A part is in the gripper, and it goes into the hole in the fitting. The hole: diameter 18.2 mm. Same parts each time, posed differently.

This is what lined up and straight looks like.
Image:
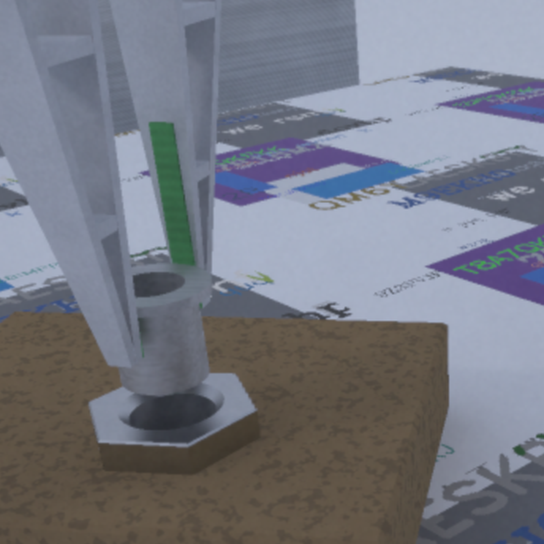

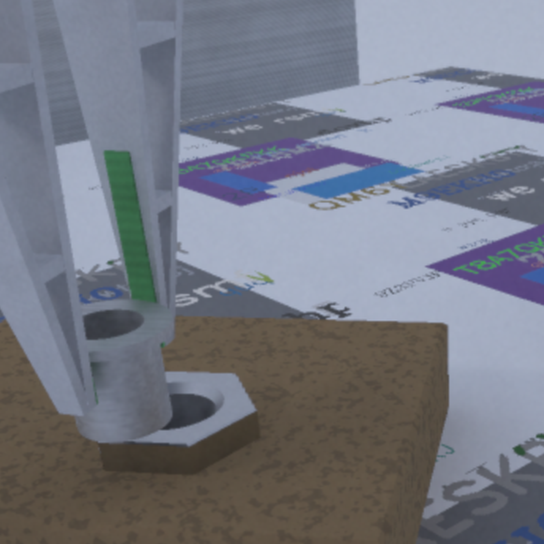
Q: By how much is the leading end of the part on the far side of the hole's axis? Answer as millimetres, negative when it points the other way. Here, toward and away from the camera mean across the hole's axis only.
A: -14.0
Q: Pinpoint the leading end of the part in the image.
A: (125, 419)

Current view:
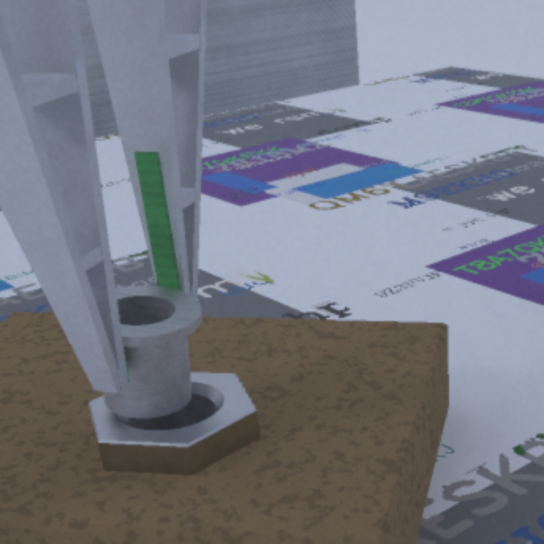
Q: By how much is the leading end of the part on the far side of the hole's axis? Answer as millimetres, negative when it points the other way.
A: 2.8
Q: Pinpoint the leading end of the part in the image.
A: (148, 396)

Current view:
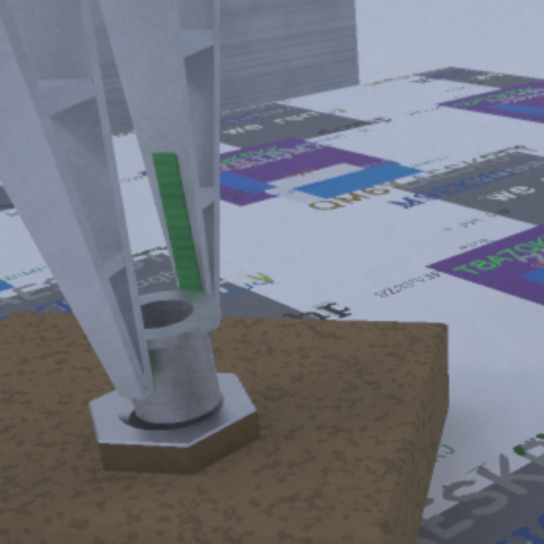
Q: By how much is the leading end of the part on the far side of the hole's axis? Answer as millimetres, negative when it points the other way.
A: -1.6
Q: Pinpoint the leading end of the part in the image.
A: (177, 401)

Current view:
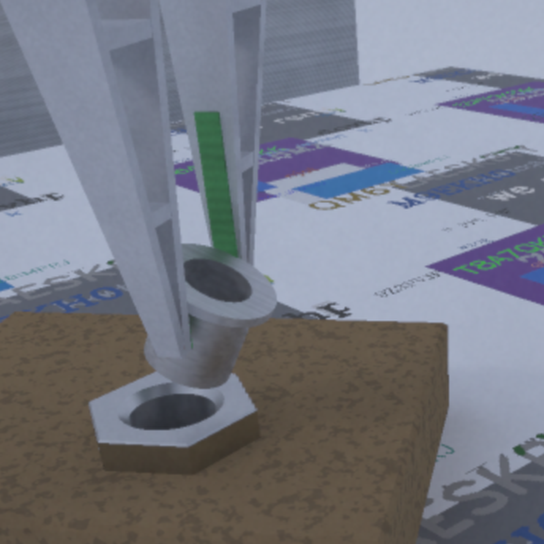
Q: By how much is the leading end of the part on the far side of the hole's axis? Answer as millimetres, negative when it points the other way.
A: -2.3
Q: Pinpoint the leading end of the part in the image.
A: (188, 360)

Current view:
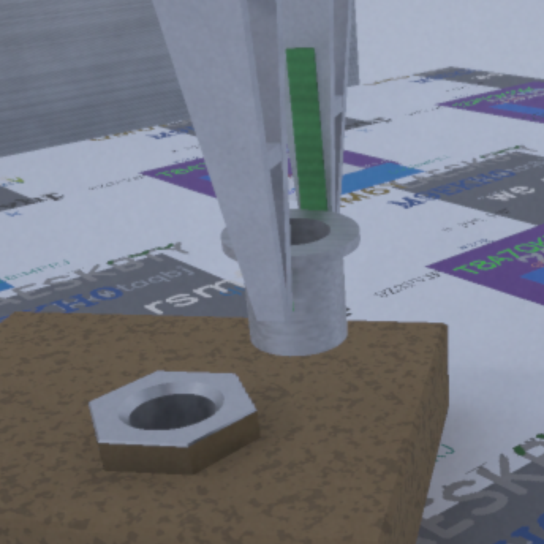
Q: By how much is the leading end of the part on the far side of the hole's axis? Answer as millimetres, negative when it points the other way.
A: -19.9
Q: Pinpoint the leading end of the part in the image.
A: (299, 334)

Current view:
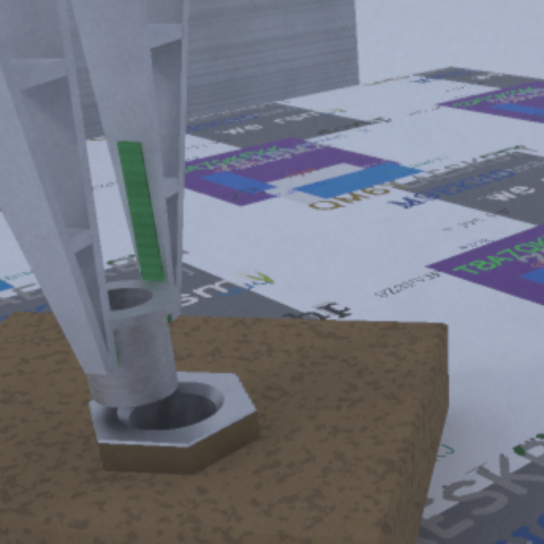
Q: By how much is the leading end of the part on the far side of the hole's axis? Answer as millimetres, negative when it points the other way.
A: 4.3
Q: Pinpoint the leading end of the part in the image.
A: (135, 389)

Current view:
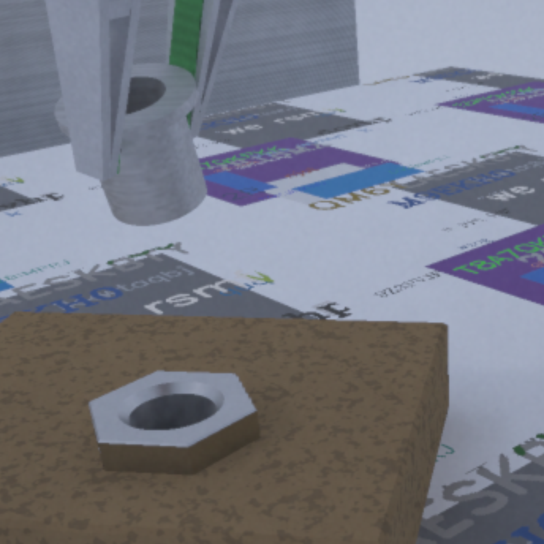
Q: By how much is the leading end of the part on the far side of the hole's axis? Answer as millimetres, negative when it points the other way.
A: -2.9
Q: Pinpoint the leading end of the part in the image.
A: (159, 198)
